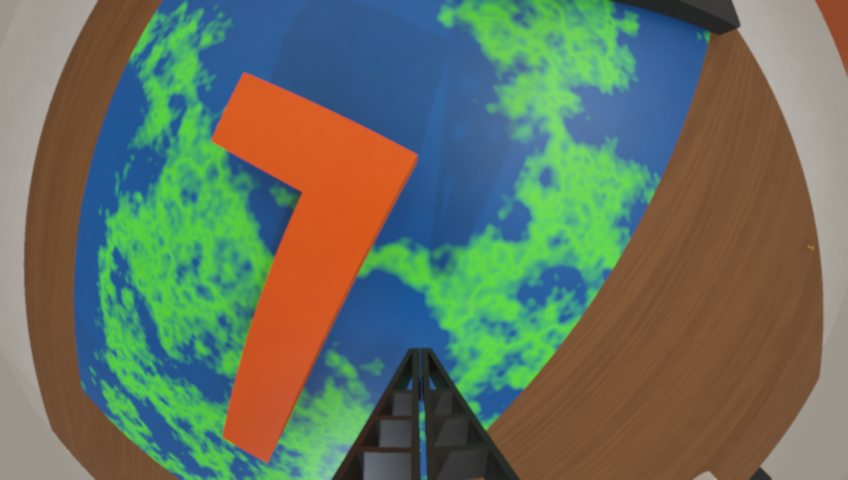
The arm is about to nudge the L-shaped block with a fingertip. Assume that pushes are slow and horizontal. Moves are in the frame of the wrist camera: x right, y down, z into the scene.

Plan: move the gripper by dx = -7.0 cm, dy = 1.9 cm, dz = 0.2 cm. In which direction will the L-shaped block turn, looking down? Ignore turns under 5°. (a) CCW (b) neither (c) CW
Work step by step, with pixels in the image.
The push goes from (420, 359) to (264, 385).
In the image, it goes mostly left.
The center of mass is at (292, 287). Projected to the push's height, it's at (288, 290).
The push's line passes below the center of mass.
Pushing left, below the center of mass, turns it clockwise.
Answer: c

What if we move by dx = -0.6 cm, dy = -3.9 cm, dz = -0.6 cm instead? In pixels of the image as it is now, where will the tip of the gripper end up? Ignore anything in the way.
(403, 261)
